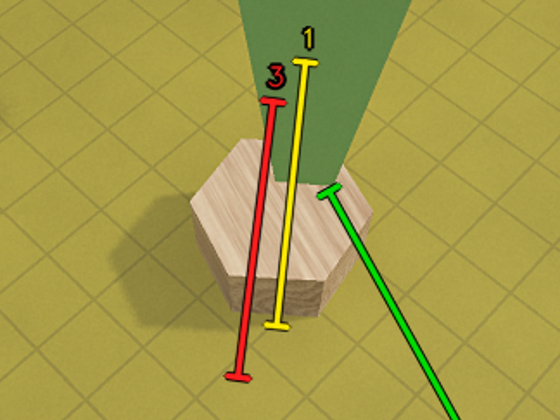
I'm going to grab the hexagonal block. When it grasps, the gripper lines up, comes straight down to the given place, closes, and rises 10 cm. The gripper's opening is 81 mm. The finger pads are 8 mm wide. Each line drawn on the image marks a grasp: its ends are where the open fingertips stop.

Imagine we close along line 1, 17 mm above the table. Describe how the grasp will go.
It's held firmly, and lifts cleanly.
